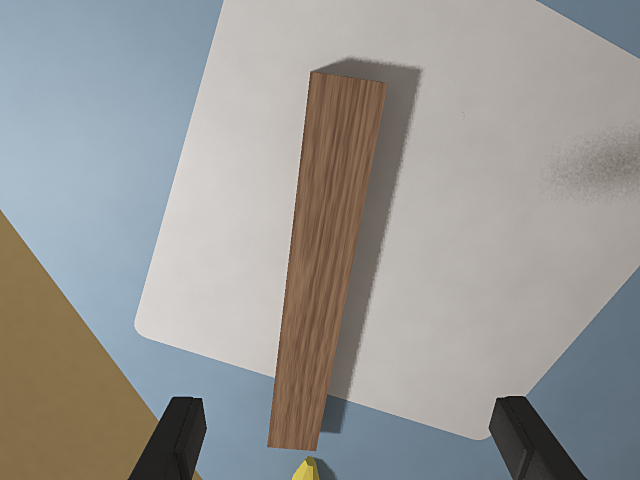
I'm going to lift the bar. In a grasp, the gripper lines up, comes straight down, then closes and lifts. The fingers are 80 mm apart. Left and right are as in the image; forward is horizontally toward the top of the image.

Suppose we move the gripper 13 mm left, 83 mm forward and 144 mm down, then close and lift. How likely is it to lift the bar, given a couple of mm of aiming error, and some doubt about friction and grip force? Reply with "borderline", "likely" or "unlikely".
borderline

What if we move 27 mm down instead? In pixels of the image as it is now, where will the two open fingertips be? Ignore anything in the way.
(225, 348) and (458, 348)

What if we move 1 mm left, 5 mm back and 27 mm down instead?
(224, 358) and (452, 358)

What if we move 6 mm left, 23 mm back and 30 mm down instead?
(216, 391) and (429, 390)
